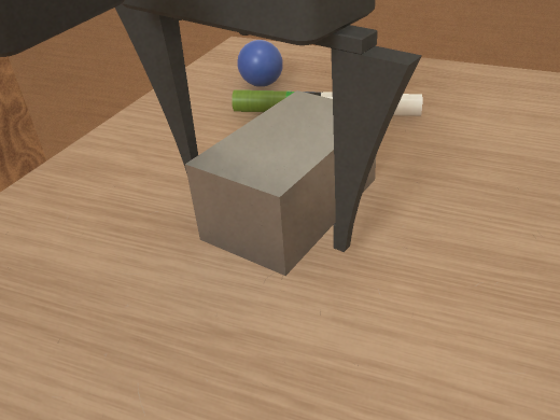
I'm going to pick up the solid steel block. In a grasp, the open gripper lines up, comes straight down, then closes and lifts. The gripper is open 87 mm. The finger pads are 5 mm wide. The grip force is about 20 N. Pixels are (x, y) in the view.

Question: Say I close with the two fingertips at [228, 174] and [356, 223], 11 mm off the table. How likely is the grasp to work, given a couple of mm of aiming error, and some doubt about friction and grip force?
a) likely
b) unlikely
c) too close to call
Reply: c
